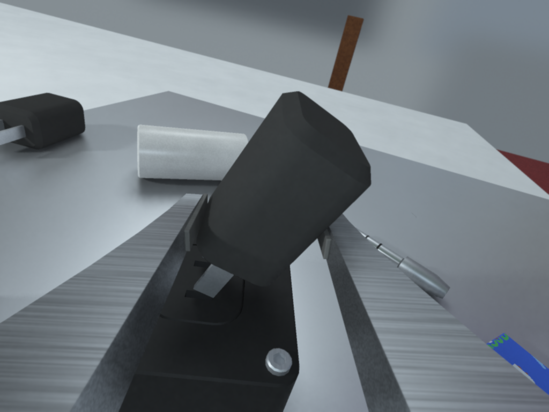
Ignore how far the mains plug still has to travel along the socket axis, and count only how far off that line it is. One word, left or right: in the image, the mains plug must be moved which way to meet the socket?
left
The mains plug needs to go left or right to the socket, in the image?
Left
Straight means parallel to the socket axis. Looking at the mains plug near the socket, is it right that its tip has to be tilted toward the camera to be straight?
Yes
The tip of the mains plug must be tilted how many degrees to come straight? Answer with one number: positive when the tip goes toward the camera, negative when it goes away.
+5.5°
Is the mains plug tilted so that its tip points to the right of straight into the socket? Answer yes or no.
no
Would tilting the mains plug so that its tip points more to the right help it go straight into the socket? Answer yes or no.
yes
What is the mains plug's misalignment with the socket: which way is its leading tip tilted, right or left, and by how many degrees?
Left, 23.2 degrees
